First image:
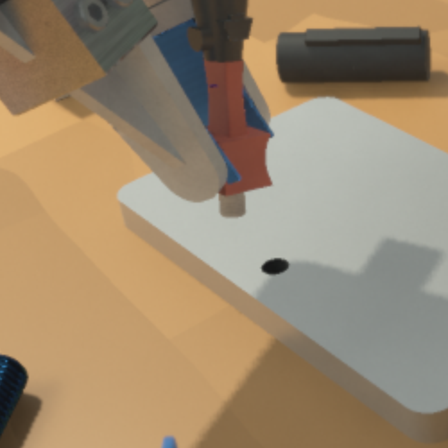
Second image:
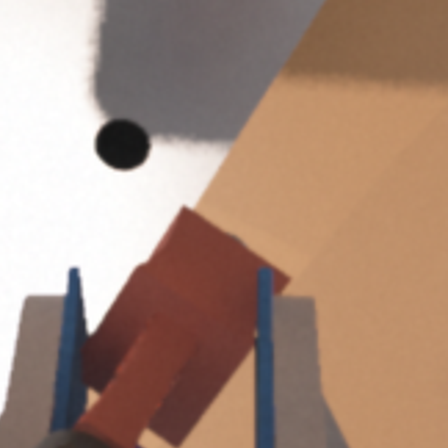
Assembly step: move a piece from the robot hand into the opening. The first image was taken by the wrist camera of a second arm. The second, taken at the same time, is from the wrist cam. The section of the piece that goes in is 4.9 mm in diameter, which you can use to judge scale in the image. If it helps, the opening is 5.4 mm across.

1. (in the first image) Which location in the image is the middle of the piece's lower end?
(233, 213)
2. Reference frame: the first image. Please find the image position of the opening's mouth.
(275, 266)
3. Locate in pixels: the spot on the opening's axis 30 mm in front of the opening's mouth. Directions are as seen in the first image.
(252, 141)
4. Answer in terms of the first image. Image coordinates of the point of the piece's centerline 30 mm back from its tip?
(223, 56)
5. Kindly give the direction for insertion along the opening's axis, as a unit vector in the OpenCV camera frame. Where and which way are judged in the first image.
[0.06, 0.79, 0.61]
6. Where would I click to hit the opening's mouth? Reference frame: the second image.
(122, 145)
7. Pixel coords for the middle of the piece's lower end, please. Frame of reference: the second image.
(226, 256)
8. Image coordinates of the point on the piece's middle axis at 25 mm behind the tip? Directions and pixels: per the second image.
(109, 431)
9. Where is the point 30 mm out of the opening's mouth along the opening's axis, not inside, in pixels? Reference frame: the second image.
(71, 307)
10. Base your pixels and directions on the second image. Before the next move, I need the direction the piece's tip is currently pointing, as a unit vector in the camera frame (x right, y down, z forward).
[0.32, -0.38, 0.87]
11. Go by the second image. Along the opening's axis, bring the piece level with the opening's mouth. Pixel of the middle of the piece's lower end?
(239, 150)
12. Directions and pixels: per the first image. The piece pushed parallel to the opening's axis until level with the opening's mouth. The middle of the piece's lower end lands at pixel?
(250, 299)
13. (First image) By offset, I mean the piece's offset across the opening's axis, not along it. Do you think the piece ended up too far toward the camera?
Yes
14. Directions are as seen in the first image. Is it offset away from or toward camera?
Toward
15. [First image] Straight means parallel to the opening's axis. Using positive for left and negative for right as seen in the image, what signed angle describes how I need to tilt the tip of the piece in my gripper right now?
-7°
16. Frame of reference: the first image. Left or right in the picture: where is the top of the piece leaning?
Right
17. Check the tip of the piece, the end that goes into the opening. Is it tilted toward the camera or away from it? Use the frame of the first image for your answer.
Toward the camera
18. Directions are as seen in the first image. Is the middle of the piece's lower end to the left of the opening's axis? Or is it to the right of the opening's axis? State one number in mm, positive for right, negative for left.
-6
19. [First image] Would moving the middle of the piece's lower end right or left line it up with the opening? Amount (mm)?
Right, 6 mm
